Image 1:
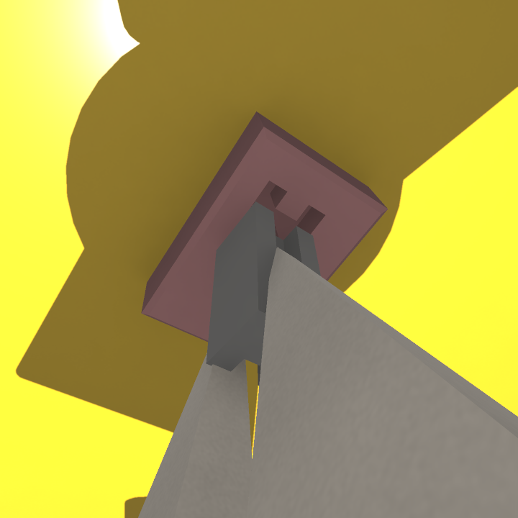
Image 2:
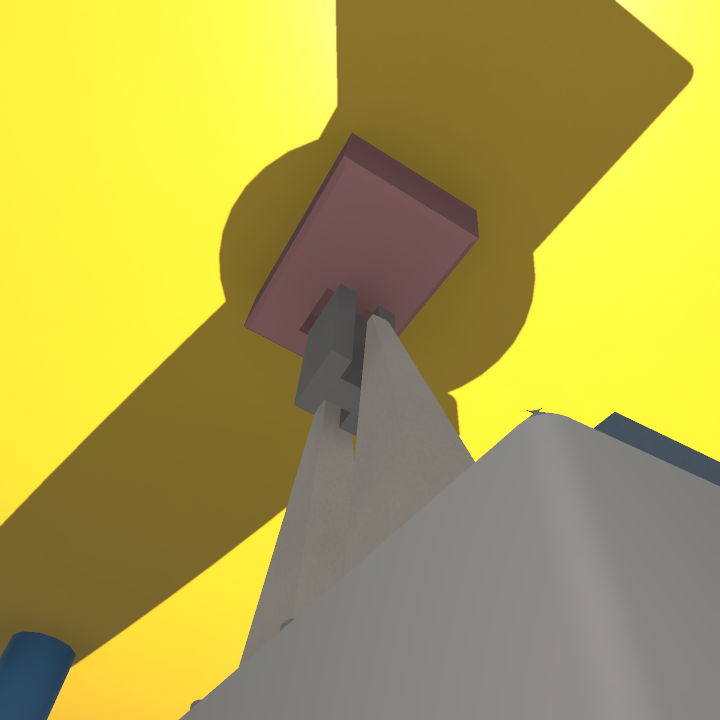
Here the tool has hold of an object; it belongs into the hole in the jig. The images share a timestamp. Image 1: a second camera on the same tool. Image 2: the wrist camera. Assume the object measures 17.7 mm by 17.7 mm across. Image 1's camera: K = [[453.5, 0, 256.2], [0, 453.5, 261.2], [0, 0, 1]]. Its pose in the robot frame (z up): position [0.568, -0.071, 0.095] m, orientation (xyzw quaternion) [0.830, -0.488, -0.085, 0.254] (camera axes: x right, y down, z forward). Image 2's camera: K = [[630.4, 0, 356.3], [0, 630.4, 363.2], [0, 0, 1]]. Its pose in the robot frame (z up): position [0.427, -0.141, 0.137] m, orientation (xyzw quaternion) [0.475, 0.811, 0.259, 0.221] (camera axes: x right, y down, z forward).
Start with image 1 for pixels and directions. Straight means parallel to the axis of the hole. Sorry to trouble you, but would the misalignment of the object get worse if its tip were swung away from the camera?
No
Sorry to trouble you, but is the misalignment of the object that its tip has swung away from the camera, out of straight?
No
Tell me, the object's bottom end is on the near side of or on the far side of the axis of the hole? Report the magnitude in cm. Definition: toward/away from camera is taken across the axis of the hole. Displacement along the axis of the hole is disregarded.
0.2 cm to the far side
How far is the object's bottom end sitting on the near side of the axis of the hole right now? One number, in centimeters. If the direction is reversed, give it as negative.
-0.2
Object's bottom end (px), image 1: (264, 243)
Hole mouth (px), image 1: (277, 225)
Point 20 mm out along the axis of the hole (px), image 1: (291, 265)
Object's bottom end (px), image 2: (351, 323)
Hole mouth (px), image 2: (339, 324)
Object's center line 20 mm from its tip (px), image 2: (348, 359)
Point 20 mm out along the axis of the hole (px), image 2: (329, 367)
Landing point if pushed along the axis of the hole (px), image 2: (352, 315)
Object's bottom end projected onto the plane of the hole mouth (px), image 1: (262, 236)
